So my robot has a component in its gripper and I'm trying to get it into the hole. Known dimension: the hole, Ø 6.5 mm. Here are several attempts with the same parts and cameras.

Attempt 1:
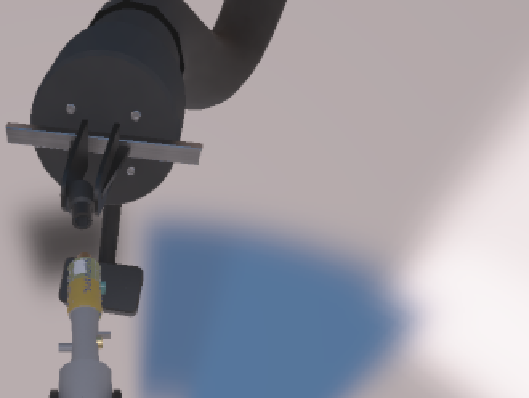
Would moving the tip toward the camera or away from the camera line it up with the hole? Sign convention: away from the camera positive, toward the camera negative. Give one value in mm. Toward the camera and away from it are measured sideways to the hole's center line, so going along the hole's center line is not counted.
+1
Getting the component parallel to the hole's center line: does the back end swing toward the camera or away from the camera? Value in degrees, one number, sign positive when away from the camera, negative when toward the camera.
0
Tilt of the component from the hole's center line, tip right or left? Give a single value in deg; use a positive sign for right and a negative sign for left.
+2
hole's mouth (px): [82, 221]

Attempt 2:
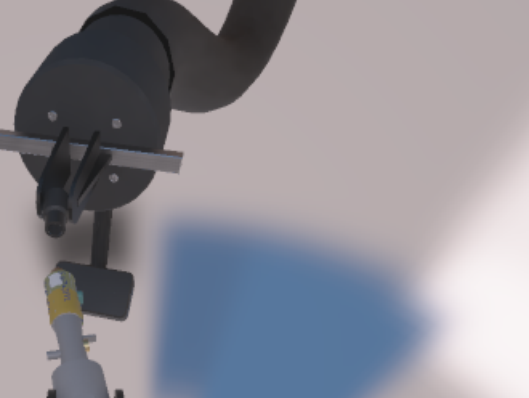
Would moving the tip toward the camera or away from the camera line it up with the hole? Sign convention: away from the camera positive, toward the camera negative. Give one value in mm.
-3
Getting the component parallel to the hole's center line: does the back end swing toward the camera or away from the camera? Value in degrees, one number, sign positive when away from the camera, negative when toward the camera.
+8
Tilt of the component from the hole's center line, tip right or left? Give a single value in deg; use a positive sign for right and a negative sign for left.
-8
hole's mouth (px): [55, 229]

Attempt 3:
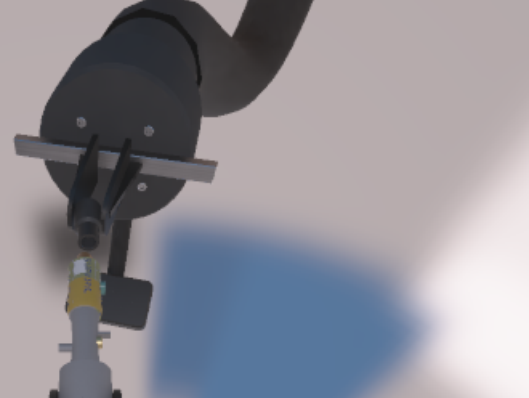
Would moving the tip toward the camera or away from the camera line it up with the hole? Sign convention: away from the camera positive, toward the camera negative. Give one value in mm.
+2
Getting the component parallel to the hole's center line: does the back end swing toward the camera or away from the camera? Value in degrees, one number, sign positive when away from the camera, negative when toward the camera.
0
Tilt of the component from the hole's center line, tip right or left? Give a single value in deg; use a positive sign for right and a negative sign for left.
0
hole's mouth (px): [88, 242]

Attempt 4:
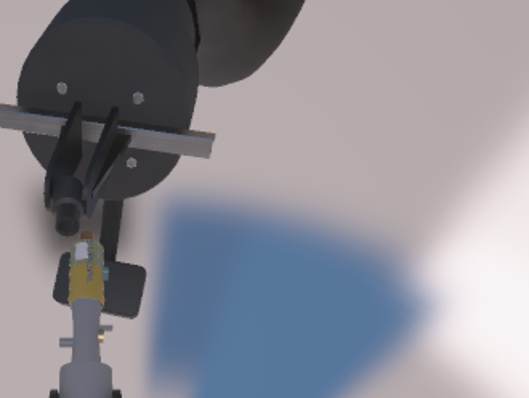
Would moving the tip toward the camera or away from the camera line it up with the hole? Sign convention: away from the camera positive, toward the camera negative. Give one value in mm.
-4
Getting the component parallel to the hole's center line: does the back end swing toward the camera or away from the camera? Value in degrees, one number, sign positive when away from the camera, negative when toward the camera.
-8
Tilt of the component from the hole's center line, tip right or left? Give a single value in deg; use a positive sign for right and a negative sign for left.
+1
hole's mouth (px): [67, 226]
